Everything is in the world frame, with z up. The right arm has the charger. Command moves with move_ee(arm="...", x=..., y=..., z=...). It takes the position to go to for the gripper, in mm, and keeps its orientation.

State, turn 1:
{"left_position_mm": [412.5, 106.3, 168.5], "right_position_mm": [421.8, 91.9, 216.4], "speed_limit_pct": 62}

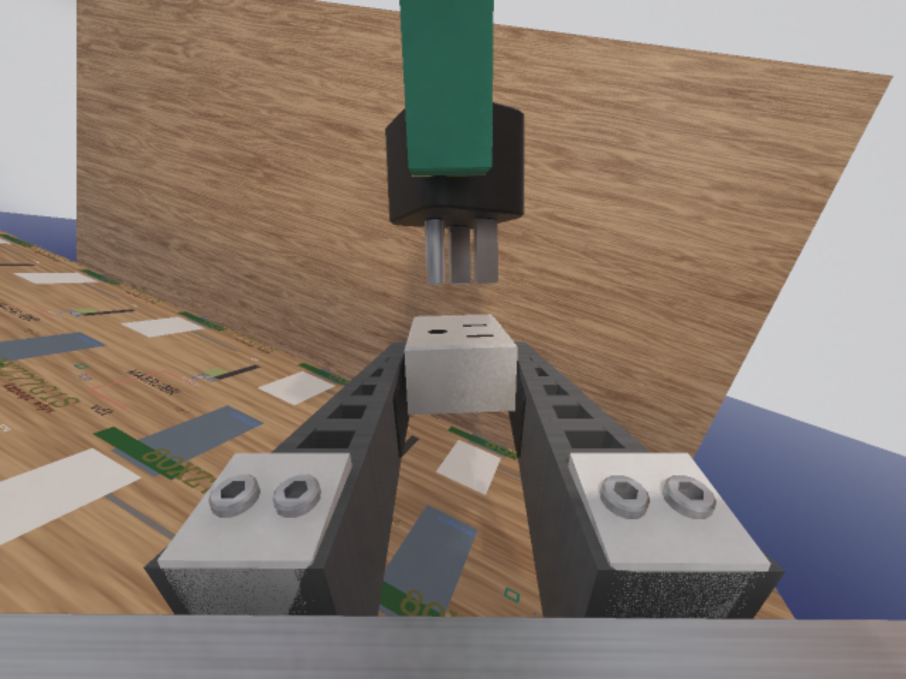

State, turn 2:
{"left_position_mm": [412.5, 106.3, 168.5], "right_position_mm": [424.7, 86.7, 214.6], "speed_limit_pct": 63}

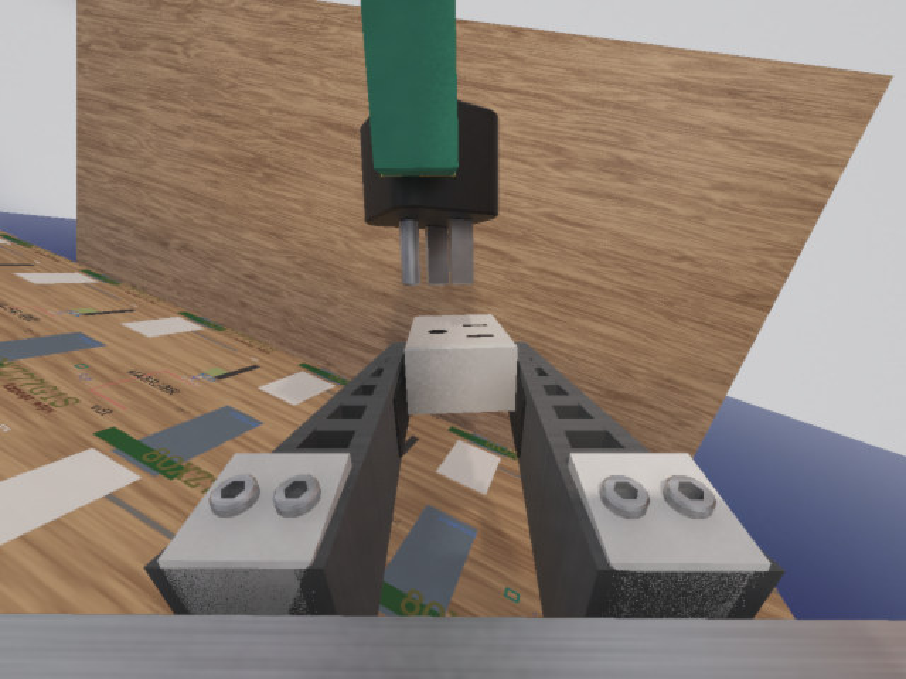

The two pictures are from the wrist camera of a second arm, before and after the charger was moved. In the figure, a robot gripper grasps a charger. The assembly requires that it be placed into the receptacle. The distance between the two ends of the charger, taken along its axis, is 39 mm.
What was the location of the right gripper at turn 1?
[421.8, 91.9, 216.4]
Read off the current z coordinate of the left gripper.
168.5 mm
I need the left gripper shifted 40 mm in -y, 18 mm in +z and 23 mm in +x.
move_ee(arm="left", x=435.5, y=66.3, z=186.5)
